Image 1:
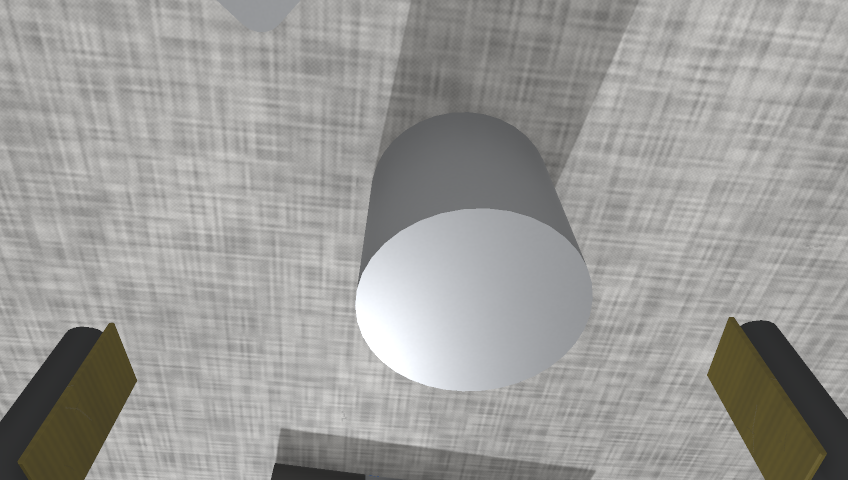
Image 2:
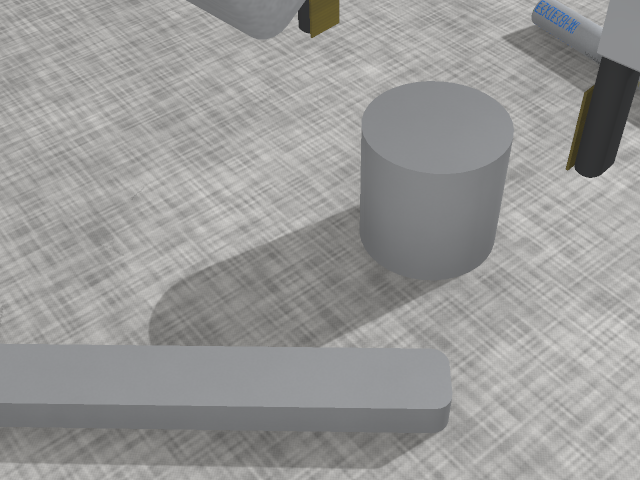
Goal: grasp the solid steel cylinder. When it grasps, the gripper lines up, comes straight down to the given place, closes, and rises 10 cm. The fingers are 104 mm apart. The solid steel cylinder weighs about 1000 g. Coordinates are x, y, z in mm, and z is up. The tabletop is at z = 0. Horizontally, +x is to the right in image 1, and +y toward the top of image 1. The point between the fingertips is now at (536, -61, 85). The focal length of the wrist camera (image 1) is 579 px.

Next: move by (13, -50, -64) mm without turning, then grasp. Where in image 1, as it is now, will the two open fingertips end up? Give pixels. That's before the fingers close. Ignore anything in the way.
(296, 320) and (625, 317)

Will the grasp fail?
Yes.

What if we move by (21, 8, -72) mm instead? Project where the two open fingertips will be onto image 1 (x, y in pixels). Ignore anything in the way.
(305, 139) and (687, 136)

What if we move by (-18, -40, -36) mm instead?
(158, 365) and (548, 361)

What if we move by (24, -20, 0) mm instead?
(277, 425) and (809, 419)

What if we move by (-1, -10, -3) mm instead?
(143, 378) and (693, 373)
